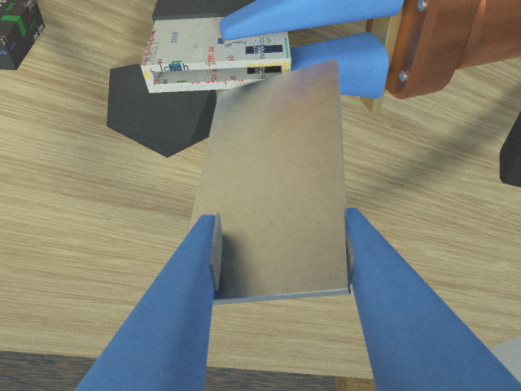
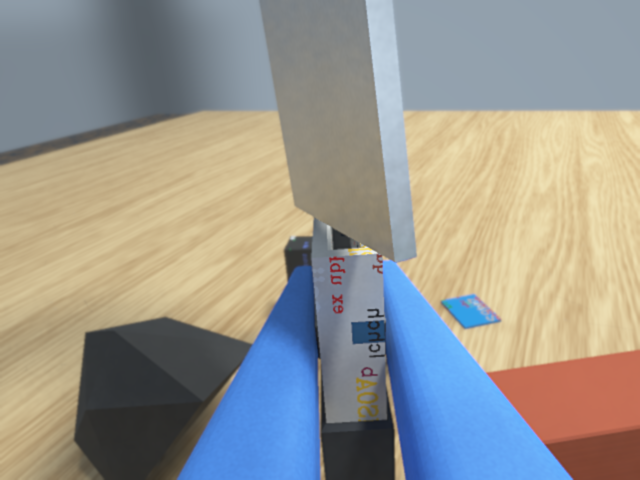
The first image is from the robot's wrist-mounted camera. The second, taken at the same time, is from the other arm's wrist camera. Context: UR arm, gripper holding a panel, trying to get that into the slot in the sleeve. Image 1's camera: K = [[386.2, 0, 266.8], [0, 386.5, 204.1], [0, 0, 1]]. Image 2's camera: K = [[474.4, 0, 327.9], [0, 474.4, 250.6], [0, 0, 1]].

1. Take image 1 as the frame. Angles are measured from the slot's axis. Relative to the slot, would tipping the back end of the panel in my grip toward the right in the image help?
Yes
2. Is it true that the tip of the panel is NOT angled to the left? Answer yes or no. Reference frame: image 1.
yes
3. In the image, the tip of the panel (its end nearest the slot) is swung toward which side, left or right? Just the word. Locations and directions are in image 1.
right
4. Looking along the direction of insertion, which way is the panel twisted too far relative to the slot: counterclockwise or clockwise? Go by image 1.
counterclockwise
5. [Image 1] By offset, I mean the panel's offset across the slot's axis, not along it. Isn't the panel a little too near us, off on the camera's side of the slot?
Yes
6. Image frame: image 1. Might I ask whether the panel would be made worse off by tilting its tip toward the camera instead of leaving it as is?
Yes
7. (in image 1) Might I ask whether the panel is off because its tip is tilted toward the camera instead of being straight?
Yes
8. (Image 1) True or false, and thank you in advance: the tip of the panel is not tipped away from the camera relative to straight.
True
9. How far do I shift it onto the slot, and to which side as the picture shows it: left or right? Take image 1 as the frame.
25 mm to the left
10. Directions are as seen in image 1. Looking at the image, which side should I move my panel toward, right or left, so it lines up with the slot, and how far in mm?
Left, 25 mm
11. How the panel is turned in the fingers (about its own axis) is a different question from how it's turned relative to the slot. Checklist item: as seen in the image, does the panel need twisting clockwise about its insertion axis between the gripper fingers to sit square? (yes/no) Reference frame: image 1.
Yes
